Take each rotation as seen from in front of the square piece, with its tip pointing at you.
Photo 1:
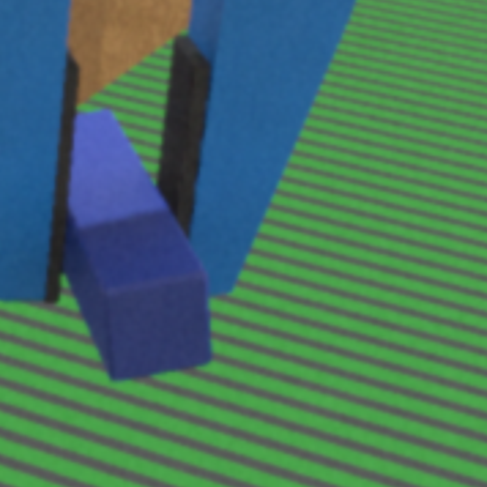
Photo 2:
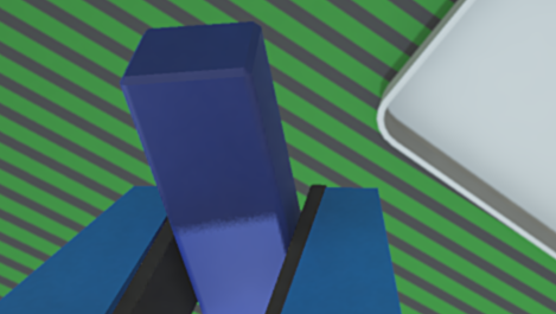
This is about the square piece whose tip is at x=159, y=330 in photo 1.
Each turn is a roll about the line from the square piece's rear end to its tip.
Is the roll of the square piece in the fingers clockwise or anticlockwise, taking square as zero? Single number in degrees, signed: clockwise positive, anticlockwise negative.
-10
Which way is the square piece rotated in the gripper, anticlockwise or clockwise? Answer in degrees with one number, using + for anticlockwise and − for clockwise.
10
